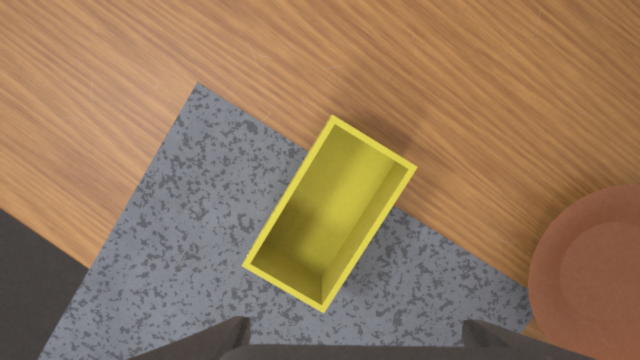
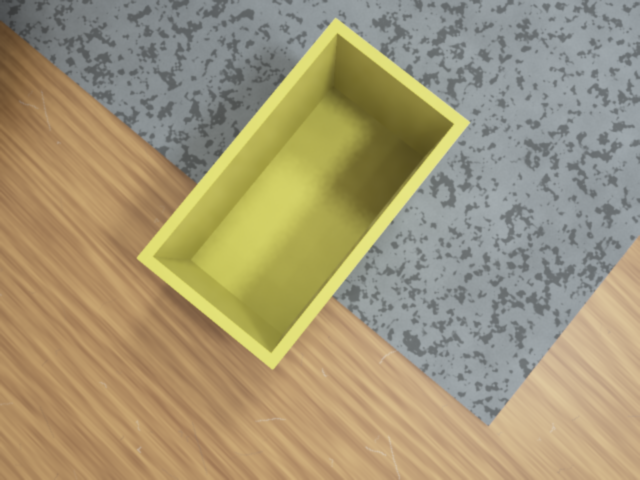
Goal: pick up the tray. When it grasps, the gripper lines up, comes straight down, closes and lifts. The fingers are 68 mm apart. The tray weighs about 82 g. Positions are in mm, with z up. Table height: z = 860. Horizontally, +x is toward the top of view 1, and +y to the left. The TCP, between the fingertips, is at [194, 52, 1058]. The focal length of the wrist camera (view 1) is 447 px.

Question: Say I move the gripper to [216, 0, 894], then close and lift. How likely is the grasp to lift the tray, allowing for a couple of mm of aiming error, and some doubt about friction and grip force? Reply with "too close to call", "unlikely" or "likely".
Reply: likely

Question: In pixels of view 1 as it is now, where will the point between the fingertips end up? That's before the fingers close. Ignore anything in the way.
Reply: [414, 183]

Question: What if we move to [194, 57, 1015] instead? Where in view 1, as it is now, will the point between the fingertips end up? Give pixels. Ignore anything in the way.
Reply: [336, 280]

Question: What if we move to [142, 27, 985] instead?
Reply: [393, 358]

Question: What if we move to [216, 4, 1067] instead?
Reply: [521, 272]

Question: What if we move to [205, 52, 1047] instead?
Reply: [354, 281]
